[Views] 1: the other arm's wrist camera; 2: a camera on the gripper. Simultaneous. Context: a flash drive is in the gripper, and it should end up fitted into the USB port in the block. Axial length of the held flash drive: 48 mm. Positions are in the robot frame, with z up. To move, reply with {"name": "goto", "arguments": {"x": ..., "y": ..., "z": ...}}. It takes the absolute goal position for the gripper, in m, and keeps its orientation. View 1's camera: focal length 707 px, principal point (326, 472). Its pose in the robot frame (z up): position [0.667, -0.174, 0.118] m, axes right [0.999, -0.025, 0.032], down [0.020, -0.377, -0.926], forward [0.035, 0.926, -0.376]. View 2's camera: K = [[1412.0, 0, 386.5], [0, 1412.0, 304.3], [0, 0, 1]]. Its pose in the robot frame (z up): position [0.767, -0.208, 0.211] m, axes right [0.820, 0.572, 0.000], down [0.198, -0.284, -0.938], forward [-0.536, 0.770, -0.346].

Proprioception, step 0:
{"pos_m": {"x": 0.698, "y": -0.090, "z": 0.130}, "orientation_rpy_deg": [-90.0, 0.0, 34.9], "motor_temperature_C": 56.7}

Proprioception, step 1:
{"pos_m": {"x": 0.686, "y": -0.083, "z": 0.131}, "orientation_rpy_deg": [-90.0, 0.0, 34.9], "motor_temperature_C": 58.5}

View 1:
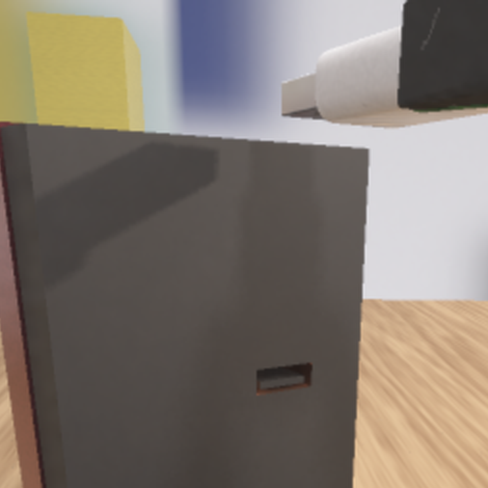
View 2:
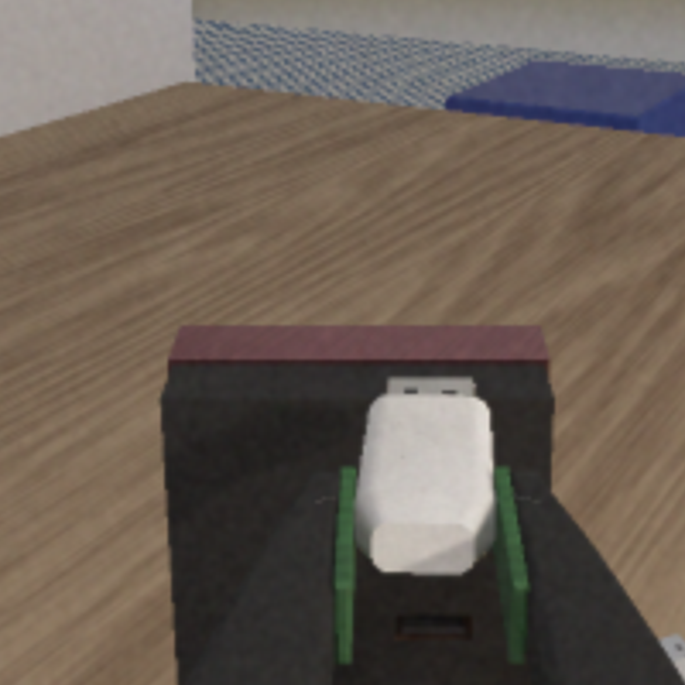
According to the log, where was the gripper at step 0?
{"x": 0.698, "y": -0.090, "z": 0.130}
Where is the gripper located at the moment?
{"x": 0.686, "y": -0.083, "z": 0.131}
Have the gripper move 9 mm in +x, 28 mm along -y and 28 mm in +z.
{"name": "goto", "arguments": {"x": 0.695, "y": -0.111, "z": 0.159}}
